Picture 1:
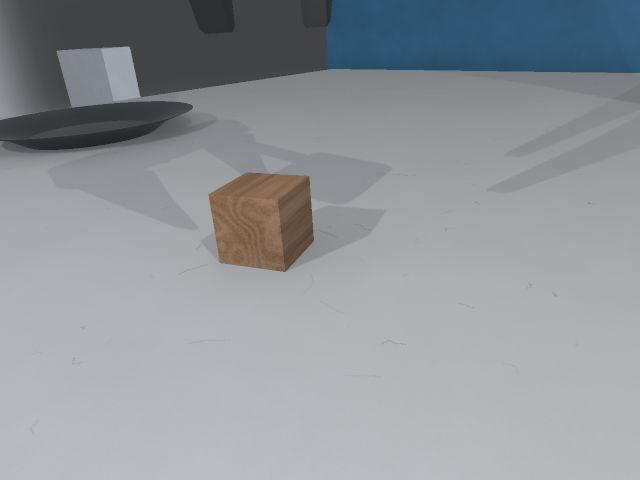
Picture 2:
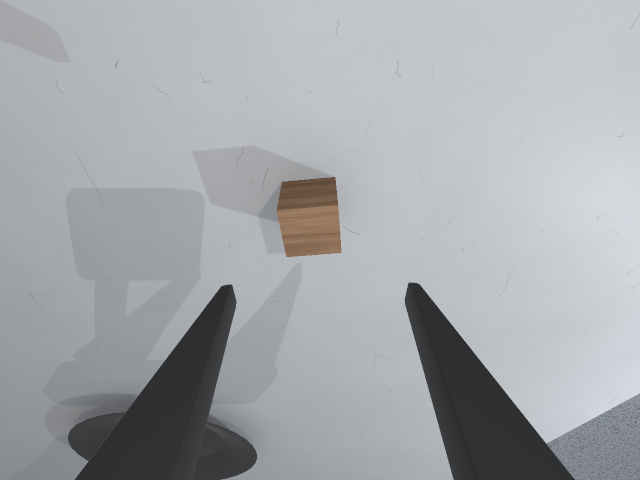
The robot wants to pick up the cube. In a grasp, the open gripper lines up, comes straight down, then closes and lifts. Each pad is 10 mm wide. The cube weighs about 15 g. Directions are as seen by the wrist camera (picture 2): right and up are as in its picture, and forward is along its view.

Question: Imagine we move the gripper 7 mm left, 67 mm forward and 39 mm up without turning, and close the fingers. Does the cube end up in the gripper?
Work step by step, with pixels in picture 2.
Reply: Open fingertips: (255, 200) and (360, 199)
Their height above the table: 8 mm
Way in: clear.
The fingers overlap it by 21 mm from their tips.
Width at the pads: 29 mm
Once gripped, the pads press on it about 5° from head-on.
Weight: about 15 g
Center of mass: (311, 216), 6 mm horizontally from the middle of where it's gripped
The pads can hold that.
Answer: Yes
